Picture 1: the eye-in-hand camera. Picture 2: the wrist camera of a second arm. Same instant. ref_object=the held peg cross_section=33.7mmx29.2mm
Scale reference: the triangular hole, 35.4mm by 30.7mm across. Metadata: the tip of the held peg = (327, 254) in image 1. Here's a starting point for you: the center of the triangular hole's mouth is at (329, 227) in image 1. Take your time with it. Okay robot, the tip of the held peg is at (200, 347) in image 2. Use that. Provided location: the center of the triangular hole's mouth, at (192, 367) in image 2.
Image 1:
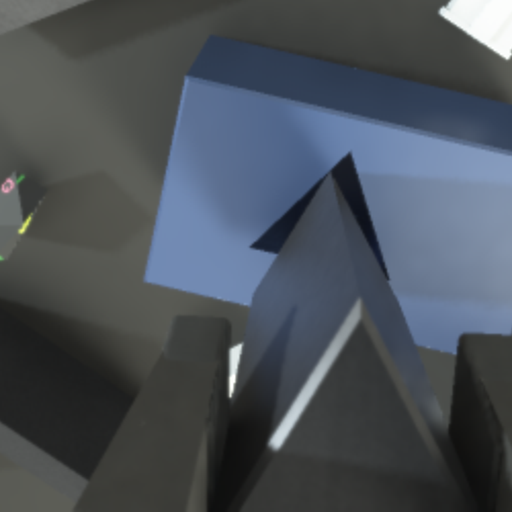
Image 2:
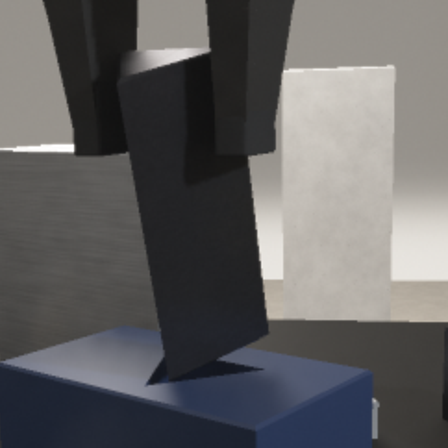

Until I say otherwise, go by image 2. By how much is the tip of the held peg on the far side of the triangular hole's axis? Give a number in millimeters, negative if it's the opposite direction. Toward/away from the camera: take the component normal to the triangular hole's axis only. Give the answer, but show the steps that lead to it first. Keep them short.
Image 2: leading end at (200, 347), triangular hole at (192, 367)
Image 1: leading end at (327, 254), triangular hole at (329, 227)
Let g be the gap along the axis, d the offset away from image 2's camera, and s the offset to the right in image 2
s ≈ 2.4 mm
In image 2 it looks 5.7 mm out along the axis: 0.96 g + 0.28 d = 5.7
In image 1 it looks 5.9 mm out along the axis: 0.51 g + 0.81 d + 0.31 s = 5.9
Solving: g = 5.0 mm, d = 3.2 mm
=> 3.2
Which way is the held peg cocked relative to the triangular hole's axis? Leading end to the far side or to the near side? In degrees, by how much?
far side, 14°
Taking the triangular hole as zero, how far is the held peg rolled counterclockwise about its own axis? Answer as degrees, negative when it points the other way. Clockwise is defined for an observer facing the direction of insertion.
11
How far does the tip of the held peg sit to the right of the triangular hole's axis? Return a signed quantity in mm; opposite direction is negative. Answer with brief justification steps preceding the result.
Leading end at (200, 347), triangular hole at (192, 367)
Gap along the axis ≈ 5.0 mm
Pushed straight in, it lands at (201, 364)
Its miss has a component of 8.4 px right
Scale that way ≈ 3.57 px/mm
Offset = 8.4 / 3.57 = 2.4 mm
=> 2.4
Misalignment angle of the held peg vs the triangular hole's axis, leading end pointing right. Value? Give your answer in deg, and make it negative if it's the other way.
7
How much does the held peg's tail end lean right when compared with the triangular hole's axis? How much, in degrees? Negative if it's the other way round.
-7
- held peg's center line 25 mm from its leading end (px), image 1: (331, 293)
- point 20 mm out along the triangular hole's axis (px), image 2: (191, 297)
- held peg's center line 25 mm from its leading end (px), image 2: (188, 267)
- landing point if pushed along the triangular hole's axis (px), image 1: (326, 242)
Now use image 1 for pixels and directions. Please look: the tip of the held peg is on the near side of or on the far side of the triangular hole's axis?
far side
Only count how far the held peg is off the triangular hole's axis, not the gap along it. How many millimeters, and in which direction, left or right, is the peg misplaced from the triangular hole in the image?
1.0 mm, left
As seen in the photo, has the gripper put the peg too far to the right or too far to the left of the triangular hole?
It has put it too far to the left.
